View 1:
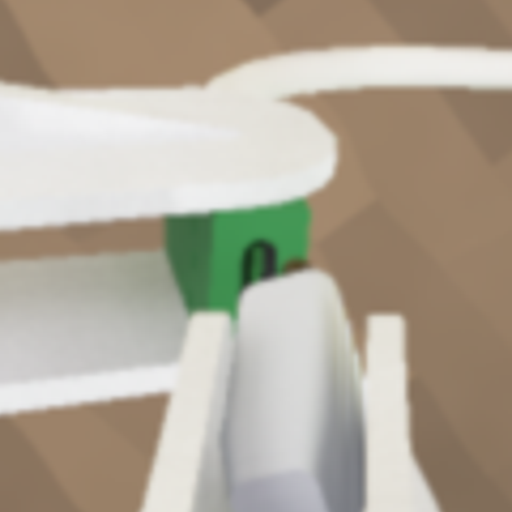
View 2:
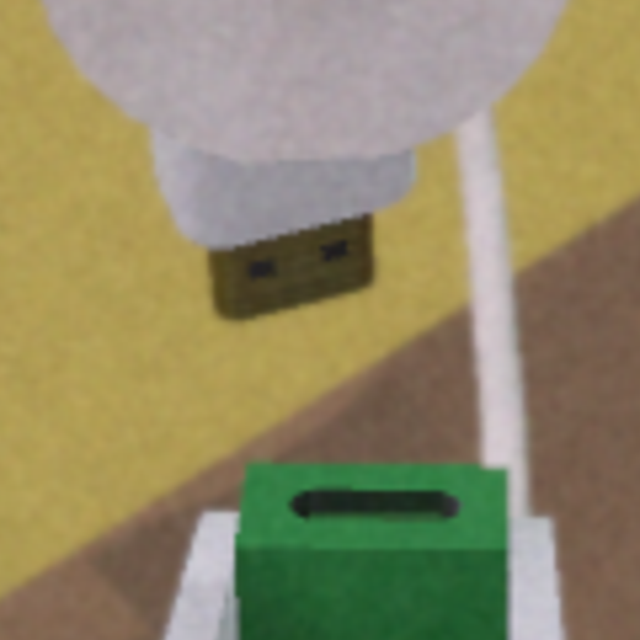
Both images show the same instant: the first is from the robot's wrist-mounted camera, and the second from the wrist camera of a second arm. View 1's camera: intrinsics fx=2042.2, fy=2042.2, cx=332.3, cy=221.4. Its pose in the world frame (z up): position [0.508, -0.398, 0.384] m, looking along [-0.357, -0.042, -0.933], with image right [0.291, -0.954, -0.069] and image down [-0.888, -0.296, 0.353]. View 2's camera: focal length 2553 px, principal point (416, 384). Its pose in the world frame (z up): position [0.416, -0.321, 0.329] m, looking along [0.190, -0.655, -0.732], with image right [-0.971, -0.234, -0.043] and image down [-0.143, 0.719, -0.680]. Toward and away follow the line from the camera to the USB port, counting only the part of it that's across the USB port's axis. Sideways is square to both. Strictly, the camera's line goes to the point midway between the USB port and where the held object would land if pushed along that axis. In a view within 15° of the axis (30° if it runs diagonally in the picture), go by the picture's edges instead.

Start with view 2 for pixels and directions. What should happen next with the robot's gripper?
Swing the gripped connector's tail end 2 degrees to the right and 14 degrees away from the viewer, pivoting on its tip. Roll it 21 degrees clockwise, as seen from its tail end. Move the gripped connector 3.8 mm to the right and 1.7 mm toward the viewer. Then slide it straight in.
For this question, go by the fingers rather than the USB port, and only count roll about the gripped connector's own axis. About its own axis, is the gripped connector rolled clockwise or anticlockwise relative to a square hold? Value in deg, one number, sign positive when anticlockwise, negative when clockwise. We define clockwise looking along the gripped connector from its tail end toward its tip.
+17
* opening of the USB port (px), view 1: (257, 288)
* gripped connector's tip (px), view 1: (307, 305)
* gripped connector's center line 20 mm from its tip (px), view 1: (298, 426)
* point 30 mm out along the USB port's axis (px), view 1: (340, 474)
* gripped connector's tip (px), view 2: (294, 294)
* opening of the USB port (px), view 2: (375, 505)
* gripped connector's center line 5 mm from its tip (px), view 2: (288, 217)
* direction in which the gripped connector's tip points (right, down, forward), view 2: [0.03, 0.72, 0.70]
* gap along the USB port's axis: 11.4 mm
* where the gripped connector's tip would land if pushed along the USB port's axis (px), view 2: (299, 489)
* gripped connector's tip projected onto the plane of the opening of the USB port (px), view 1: (278, 244)
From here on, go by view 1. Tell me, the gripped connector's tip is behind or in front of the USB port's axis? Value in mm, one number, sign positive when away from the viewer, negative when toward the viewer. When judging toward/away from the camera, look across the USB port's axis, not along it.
-2.9
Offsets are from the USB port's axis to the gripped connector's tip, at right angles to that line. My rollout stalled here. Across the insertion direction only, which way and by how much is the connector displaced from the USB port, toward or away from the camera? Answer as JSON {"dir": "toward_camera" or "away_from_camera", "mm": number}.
{"dir": "toward_camera", "mm": 2.9}
